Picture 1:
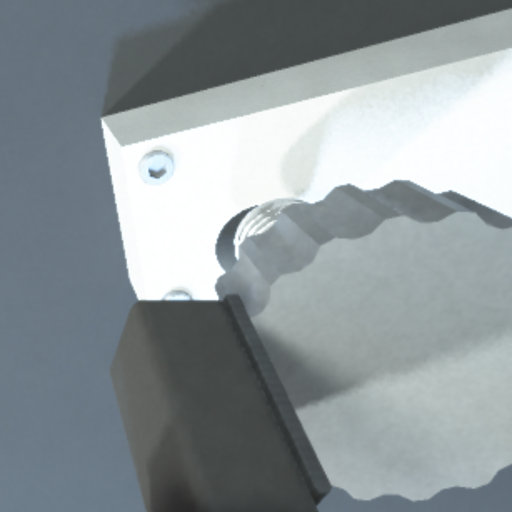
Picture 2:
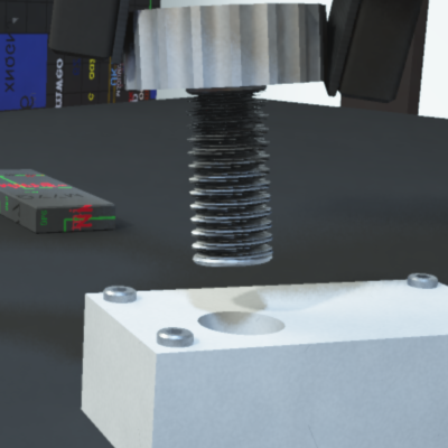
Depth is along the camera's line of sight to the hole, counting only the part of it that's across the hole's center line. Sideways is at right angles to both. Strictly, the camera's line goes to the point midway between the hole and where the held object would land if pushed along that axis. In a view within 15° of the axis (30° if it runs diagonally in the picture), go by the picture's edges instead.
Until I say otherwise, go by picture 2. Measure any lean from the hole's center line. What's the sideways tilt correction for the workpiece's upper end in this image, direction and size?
Right, 5.7°
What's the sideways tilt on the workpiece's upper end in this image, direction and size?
Left, 5.7°
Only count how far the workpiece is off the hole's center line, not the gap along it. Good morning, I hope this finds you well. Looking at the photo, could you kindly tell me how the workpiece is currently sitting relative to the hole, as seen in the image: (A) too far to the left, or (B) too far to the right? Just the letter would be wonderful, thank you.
A
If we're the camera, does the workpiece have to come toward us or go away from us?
toward us
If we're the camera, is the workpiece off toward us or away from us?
away from us
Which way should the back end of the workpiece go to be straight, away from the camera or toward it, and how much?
Toward the camera, 3.1 degrees.
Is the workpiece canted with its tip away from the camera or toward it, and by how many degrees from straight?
Tip toward the camera, 3.1°
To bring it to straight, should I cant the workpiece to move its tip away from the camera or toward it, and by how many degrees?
Tip away from the camera, 3.1°
